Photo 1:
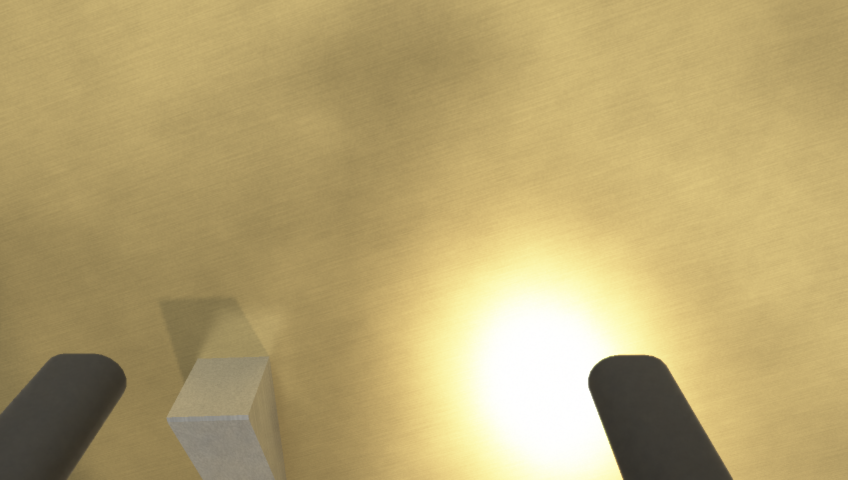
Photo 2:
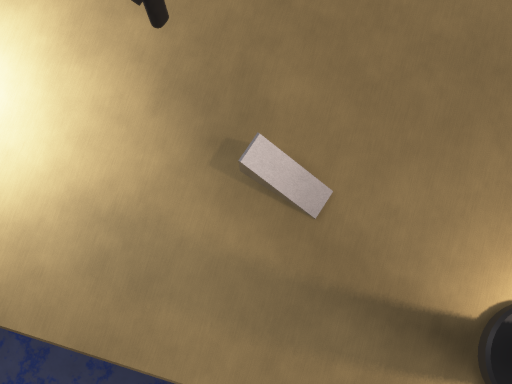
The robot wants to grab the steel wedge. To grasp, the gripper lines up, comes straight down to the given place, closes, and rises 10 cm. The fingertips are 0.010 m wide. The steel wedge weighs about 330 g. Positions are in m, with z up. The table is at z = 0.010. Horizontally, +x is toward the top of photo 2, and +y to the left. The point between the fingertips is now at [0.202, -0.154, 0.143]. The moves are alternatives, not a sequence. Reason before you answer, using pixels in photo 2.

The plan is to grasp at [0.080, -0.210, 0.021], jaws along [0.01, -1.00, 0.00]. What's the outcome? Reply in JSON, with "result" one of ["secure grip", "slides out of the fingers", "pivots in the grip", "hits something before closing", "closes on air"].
Open fingertips: [232, 184] and [325, 182]
Their height above the table: 0.011 m
Way in: clear.
The fingers overlap it by 0.019 m from their tips.
They meet a corner or a slope.
That's too steep for friction to hold.
Answer: {"result": "slides out of the fingers"}

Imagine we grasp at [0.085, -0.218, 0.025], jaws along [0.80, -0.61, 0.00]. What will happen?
Open fingertips: [260, 213] and [316, 140]
Their height above the table: 0.015 m
Way in: clear.
The fingers overlap it by 0.007 m from their tips.
Width at the pads: 0.027 m
Once gripped, the pads press on it about 5° from head-on.
Weight: about 330 g
Center of mass: [275, 171], 0.011 m horizontally from the middle of where it's gripped
The pads can hold that.
Answer: It's held firmly, and lifts cleanly.
